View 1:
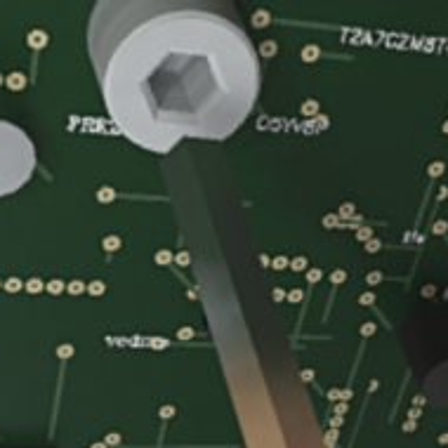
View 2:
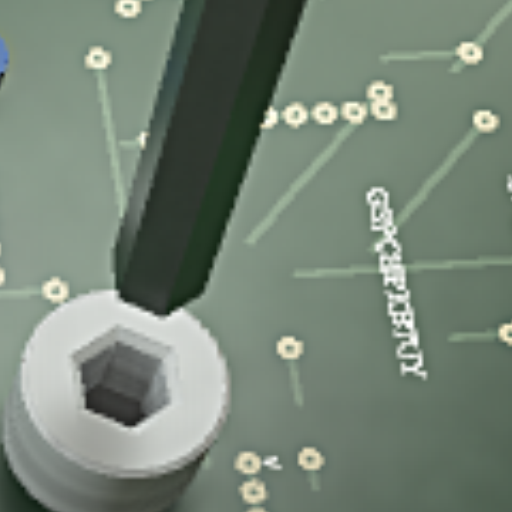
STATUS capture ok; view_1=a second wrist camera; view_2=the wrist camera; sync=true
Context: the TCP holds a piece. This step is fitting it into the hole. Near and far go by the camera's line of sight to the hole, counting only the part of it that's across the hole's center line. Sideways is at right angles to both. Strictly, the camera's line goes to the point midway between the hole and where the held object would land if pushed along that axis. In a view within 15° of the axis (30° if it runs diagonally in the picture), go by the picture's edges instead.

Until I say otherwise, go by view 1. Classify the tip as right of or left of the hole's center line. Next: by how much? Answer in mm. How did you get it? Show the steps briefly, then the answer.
Tip at [193, 161], hole at [184, 87]
Gap along the axis ≈ 10.1 mm
Pushed straight in, it lands at [164, 86]
Its miss has a component of 18.2 px left
Scale that way ≈ 12.49 px/mm
Offset = 18.2 / 12.49 = 1.5 mm
=> Left, 1.5 mm
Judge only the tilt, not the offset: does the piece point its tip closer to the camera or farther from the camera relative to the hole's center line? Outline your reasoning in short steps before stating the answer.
Tip at [193, 161]
20 mm back along its center line: [254, 346]
If it were straight, that would be at [258, 333]
The difference has a component of 11.7 px farther from the camera
At about 10.79 px/mm, that's 11.7 / 10.79 = 1.1 mm
Its rear end leans asin(1.1 / 20) = 3° that way, so its tip points closer to the camera
=> Closer
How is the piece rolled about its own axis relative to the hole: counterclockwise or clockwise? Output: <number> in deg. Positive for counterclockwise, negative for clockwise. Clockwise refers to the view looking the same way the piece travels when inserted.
-2
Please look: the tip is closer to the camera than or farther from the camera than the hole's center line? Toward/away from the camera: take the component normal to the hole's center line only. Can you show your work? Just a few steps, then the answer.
View 1: tip at [193, 161], hole at [184, 87]
View 2: tip at [156, 277], hole at [126, 379]
Let g be the gap along the axis, d the offset away from view 1's camera, and s the offset to the right in view 1
s ≈ -1.5 mm
In view 1 it looks 5.1 mm out along the axis: 0.56 g + 0.83 d + 0.01 s = 5.1
In view 2 it looks 6.0 mm out along the axis: 0.47 g - 0.76 d - 0.44 s = 6.0
Solving: g = 10.2 mm, d = -0.7 mm
=> Closer
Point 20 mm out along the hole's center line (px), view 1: [245, 241]
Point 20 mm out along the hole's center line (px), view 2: [201, 218]
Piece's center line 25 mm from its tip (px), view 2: [231, 42]
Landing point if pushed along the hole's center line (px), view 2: [121, 355]
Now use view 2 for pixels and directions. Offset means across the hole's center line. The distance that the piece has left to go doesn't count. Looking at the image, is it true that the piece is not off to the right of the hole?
Yes
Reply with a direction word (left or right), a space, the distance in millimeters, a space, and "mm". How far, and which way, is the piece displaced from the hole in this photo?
left 0.9 mm
